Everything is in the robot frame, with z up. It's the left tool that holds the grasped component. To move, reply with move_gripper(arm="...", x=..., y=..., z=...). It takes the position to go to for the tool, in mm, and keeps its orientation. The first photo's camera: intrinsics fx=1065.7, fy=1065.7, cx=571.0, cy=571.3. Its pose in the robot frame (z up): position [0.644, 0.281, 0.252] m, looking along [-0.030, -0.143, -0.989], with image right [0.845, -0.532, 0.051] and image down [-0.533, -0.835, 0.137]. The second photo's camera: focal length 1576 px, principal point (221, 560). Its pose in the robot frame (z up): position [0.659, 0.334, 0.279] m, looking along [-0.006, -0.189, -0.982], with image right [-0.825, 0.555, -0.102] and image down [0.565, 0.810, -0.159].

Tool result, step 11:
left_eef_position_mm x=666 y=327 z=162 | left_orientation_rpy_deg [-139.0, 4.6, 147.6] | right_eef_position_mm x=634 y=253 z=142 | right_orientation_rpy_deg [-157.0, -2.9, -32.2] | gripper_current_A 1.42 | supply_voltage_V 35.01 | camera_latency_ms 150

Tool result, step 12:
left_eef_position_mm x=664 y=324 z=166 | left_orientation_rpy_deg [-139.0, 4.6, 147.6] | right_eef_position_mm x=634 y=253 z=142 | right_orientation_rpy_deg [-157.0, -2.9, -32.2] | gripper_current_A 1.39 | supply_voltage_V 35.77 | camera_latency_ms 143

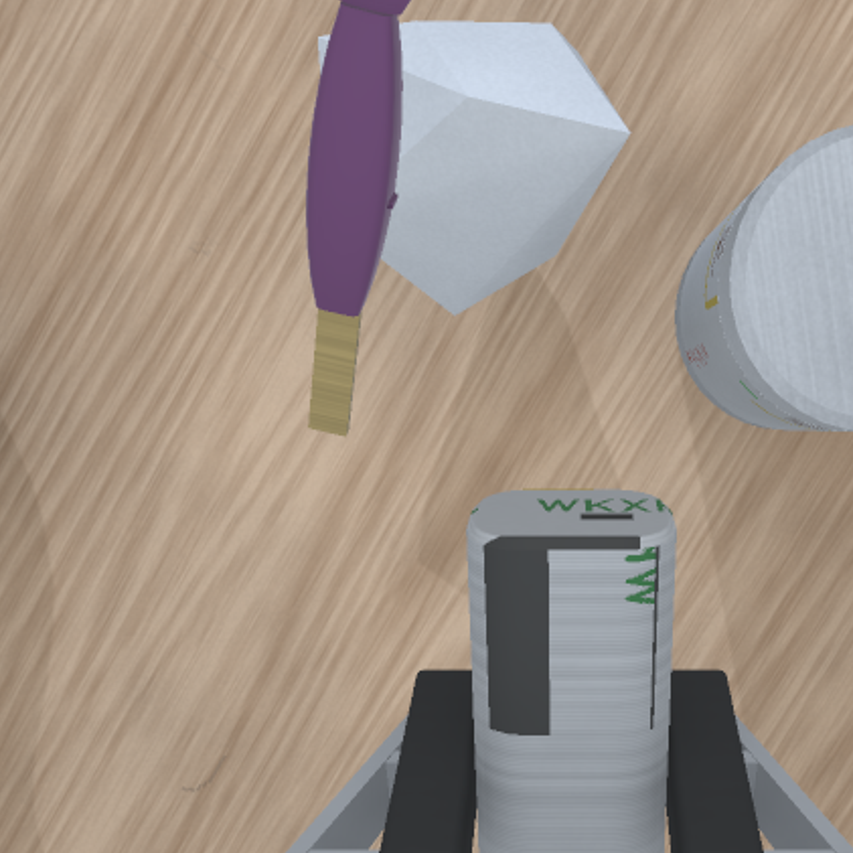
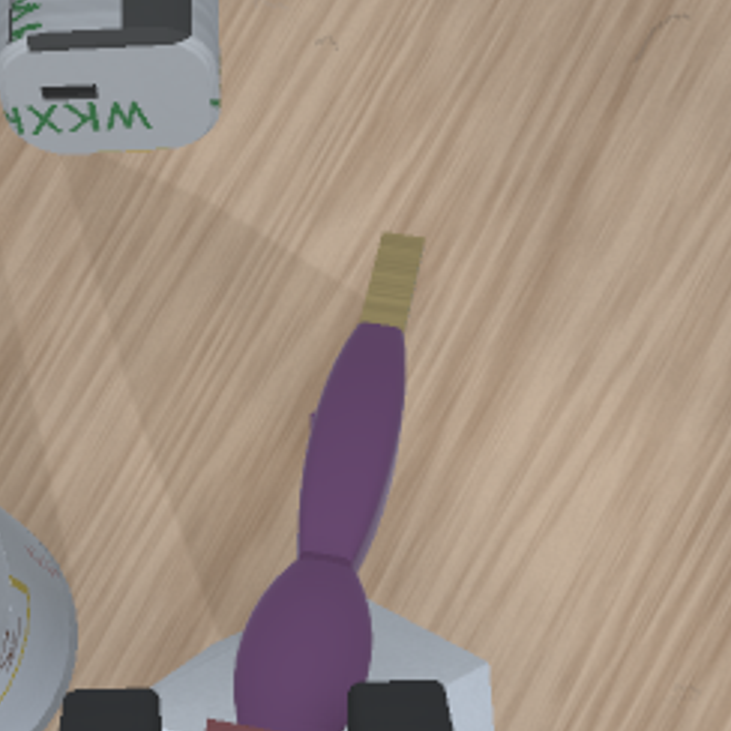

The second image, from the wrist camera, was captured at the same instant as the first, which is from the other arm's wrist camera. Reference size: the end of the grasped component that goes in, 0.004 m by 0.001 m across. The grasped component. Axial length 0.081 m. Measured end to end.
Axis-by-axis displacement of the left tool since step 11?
x=-2 y=-3 z=4

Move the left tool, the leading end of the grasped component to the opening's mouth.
move_gripper(arm="left", x=683, y=303, z=185)
